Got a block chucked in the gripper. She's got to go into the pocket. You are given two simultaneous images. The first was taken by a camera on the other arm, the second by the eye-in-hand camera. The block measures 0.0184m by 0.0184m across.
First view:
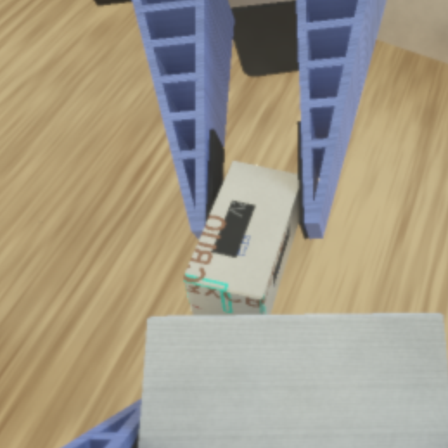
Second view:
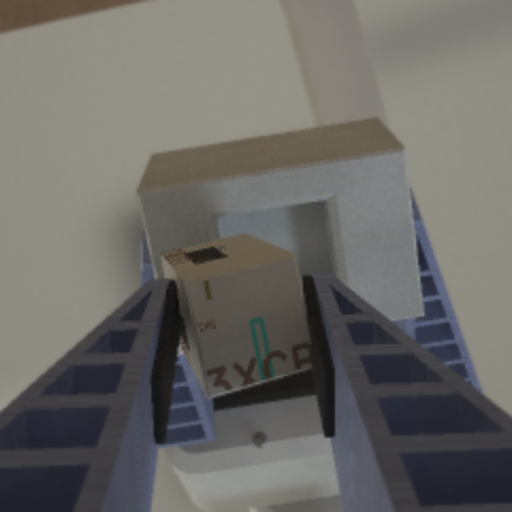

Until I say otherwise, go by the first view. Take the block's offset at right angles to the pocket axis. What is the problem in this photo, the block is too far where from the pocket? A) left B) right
A

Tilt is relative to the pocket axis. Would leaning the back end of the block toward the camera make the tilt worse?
No

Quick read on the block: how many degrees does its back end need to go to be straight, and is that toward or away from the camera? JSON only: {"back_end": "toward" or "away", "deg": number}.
{"back_end": "toward", "deg": 14.4}

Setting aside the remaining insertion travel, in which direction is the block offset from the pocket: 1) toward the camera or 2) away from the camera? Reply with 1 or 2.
2

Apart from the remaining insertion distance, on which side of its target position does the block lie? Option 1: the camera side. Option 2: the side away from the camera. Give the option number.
2

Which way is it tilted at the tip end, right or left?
left
